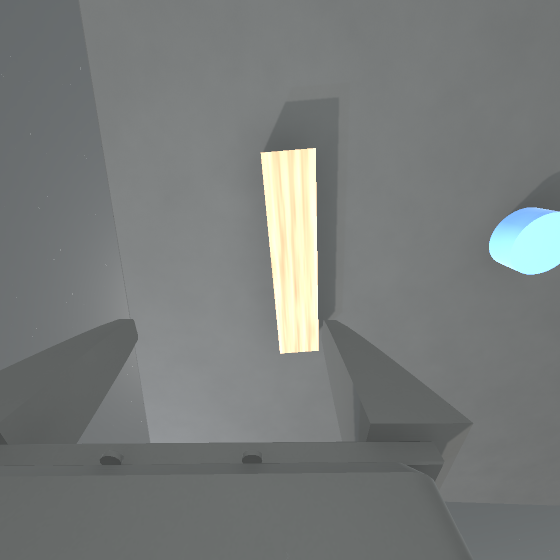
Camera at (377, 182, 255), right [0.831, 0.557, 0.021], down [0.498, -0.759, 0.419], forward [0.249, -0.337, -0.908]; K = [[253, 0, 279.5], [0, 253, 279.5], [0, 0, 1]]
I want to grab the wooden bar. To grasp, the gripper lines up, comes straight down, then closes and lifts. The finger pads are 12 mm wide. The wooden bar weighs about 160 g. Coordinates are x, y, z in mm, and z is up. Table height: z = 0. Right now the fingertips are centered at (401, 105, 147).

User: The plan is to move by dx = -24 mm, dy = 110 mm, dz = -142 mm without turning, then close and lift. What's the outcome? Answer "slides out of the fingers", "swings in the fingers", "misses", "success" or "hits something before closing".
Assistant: misses

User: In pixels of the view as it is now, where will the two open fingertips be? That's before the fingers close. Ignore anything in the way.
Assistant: (238, 126) and (349, 129)

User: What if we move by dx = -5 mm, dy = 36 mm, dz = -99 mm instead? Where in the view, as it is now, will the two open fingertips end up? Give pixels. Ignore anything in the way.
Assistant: (207, 222) and (323, 224)
